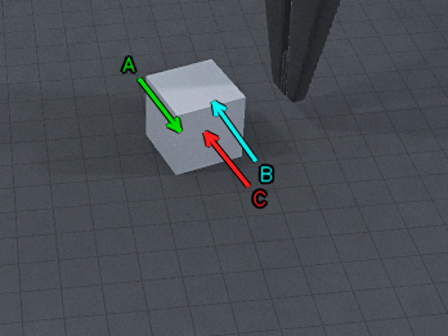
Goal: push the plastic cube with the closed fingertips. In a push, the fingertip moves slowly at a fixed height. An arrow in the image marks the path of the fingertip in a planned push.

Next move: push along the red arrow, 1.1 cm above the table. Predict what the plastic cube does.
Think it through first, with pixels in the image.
The push goes from (247, 185) to (206, 133).
In the image, it goes mostly up.
The center of mass is at (194, 116).
The push's line passes through the center of mass.
Pushing up, through the center of mass, slides it with almost no turn.
Answer: It slides along with almost no turn.
